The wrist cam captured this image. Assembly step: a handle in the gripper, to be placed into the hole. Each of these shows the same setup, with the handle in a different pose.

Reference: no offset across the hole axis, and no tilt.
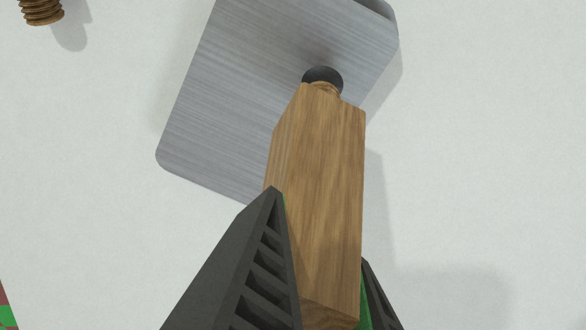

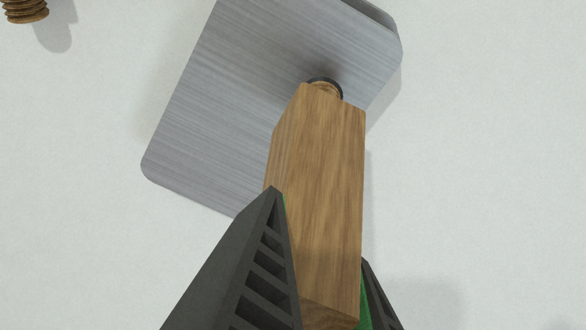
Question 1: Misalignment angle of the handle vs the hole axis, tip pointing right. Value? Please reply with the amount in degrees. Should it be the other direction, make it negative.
+2
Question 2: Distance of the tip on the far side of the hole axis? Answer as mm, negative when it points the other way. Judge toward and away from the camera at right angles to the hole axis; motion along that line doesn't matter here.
0
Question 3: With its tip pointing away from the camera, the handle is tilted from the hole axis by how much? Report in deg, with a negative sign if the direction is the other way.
-2
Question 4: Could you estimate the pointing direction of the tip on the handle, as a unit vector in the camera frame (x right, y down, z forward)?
[0.10, -0.61, 0.79]
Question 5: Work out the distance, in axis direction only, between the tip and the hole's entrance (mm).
1

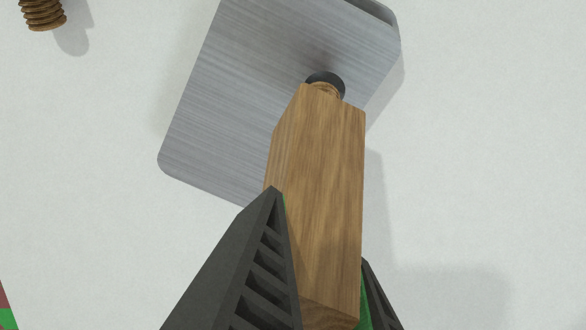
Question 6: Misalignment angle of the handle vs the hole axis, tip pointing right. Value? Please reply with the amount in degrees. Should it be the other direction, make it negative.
0
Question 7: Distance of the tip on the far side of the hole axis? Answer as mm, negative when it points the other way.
-2
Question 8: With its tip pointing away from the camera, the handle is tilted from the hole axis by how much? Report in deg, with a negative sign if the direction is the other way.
0
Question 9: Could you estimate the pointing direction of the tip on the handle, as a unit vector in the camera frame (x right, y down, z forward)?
[0.10, -0.60, 0.79]
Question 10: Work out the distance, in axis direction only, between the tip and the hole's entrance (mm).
9

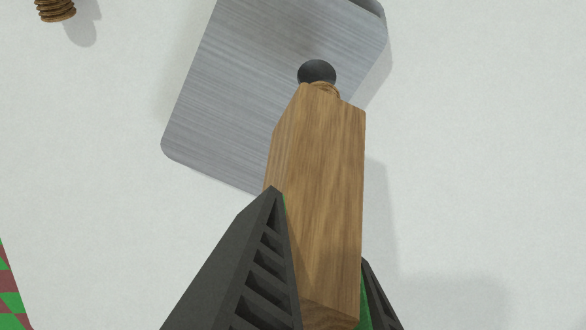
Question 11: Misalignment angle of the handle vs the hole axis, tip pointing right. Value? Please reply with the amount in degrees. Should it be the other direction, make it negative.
0
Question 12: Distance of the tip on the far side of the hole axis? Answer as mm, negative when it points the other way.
-5
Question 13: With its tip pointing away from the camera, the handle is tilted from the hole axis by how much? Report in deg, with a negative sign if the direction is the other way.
0
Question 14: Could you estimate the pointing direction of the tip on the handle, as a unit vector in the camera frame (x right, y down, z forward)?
[0.10, -0.61, 0.79]
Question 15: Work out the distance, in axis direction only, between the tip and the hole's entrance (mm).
25

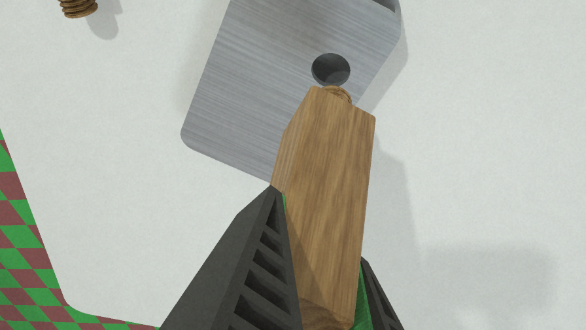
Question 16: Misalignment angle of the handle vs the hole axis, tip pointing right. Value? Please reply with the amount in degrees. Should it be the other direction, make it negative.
+1
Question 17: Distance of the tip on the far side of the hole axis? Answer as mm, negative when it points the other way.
-4
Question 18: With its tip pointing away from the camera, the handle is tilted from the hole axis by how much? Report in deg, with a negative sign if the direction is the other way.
+4
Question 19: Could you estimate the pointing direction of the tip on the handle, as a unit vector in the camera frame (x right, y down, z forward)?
[0.16, -0.59, 0.79]
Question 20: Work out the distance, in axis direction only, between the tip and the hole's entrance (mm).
30

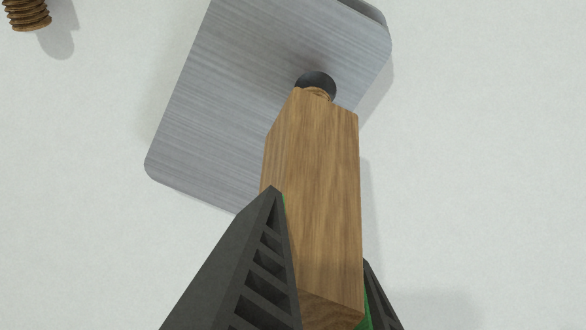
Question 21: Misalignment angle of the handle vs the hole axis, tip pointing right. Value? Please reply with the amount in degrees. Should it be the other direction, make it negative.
0
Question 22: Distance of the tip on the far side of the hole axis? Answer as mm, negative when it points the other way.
+2
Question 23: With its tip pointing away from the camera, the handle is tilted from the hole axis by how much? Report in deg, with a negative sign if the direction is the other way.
0
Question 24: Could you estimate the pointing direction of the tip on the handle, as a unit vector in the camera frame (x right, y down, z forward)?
[0.06, -0.58, 0.81]
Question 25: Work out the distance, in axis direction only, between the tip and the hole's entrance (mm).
8

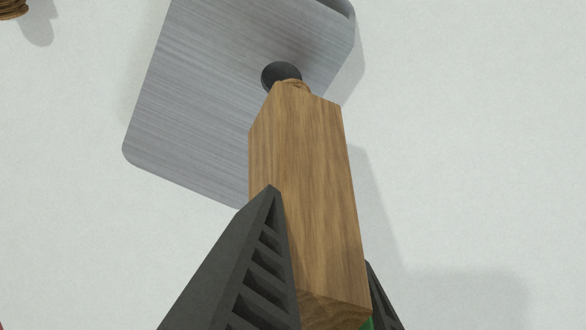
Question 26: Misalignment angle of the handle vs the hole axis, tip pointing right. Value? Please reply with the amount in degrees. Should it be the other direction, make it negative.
-9
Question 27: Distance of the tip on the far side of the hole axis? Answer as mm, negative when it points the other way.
-1
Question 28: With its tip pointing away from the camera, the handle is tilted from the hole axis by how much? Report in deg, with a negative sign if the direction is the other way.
+2
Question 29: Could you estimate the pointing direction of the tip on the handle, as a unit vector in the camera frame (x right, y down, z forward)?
[-0.04, -0.61, 0.79]
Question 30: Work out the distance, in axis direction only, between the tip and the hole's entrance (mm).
12

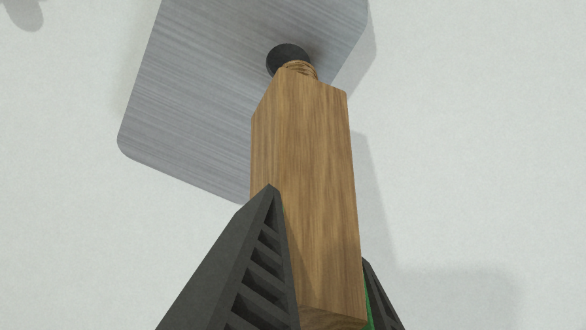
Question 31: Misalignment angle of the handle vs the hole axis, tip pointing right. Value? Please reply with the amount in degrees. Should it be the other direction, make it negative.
-8
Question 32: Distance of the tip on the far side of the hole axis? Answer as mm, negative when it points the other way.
+2
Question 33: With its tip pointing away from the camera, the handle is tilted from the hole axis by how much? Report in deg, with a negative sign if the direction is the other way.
-5
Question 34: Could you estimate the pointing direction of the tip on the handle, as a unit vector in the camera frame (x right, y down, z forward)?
[-0.01, -0.69, 0.72]
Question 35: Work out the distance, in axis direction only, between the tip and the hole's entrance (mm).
4
